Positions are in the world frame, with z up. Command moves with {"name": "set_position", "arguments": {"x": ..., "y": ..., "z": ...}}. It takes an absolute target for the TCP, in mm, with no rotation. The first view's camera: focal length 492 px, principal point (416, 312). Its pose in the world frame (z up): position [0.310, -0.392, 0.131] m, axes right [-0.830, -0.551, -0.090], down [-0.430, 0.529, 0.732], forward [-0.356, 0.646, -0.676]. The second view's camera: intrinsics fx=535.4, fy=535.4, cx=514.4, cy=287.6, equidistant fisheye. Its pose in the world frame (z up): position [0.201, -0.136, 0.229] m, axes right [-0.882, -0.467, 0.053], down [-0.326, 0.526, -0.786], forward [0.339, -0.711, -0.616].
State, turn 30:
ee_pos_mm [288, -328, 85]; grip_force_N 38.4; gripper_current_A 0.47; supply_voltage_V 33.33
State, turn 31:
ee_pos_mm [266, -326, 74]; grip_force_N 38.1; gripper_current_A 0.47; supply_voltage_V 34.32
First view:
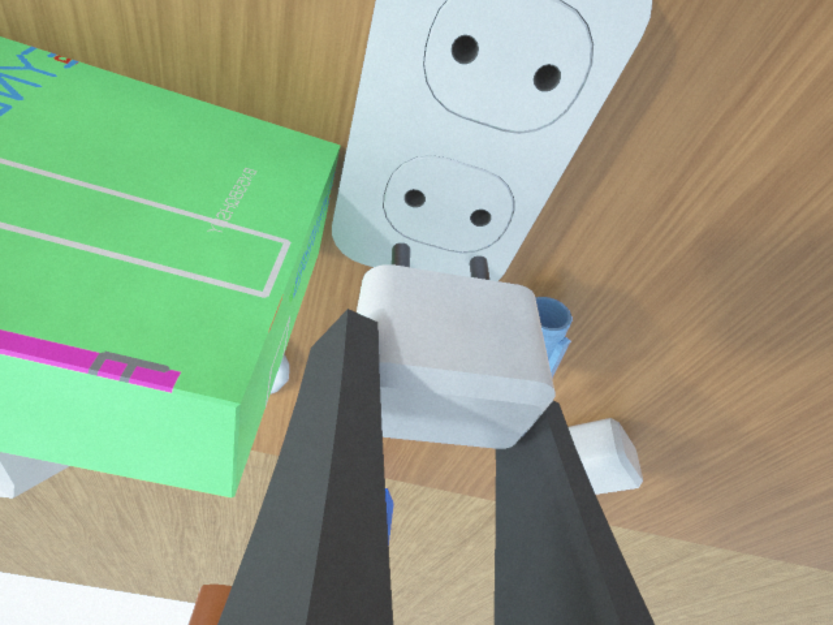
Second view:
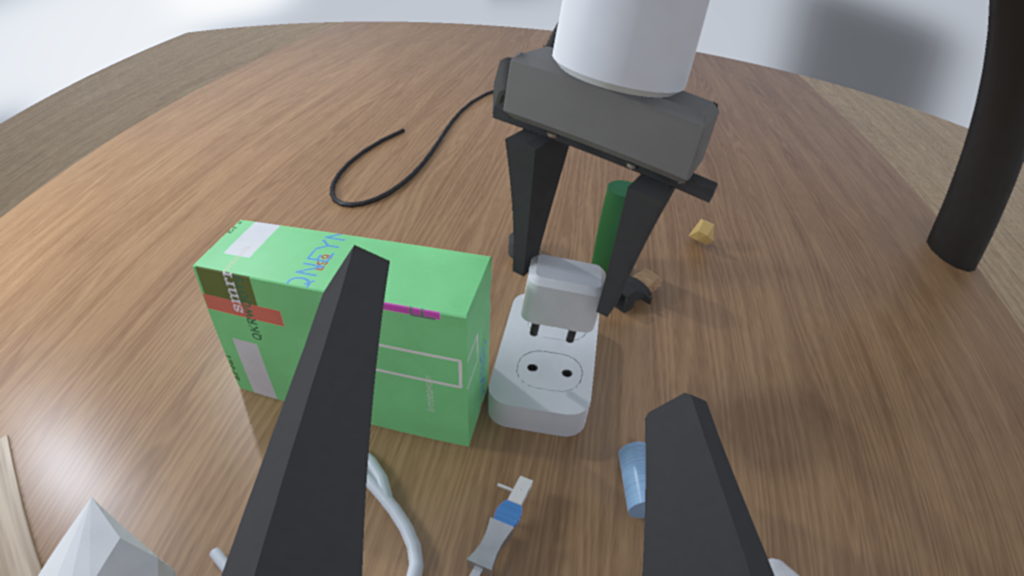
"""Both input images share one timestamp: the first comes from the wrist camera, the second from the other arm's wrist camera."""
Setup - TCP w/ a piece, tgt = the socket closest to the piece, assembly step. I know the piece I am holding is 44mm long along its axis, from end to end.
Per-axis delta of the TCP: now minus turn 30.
[-22, 2, -11]
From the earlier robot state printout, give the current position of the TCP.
[266, -326, 74]
